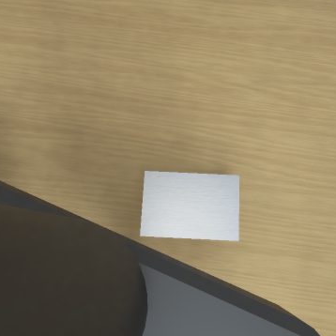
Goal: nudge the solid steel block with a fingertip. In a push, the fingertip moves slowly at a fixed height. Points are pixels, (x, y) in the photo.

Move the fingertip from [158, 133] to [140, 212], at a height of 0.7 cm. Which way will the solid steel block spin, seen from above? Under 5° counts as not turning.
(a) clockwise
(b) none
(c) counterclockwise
c
